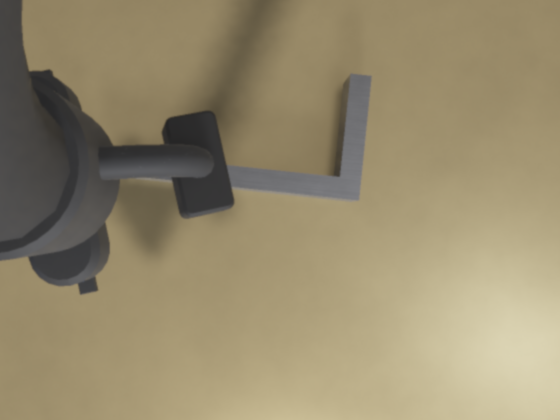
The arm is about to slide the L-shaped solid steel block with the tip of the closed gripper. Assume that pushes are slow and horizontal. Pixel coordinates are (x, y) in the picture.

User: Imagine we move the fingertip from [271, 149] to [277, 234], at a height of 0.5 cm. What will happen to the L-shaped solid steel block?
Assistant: It slides along with almost no turn.
